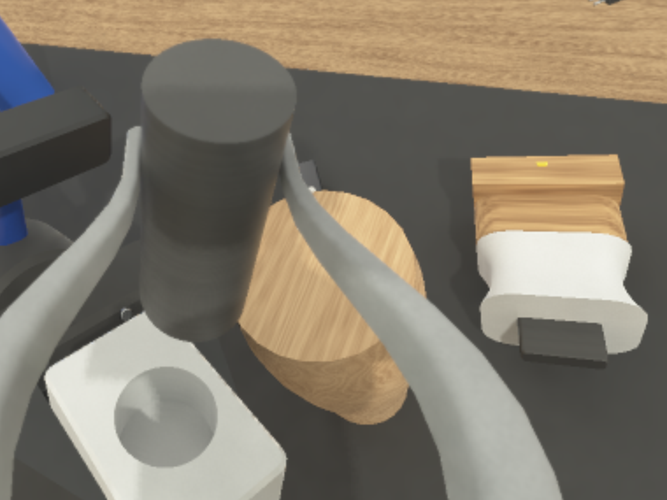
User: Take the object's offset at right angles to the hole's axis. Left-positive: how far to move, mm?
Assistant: 7.6 mm

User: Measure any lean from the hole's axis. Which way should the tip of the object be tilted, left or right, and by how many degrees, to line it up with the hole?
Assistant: Right, 3 degrees

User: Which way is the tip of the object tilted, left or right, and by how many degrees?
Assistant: Left, 3 degrees

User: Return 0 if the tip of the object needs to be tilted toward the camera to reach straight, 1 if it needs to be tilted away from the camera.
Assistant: 0

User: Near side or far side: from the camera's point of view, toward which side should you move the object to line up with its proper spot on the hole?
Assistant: Near side

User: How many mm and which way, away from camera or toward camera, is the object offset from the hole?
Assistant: 16.3 mm away from the camera.

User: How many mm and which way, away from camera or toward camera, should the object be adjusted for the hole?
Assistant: 16.3 mm toward the camera.
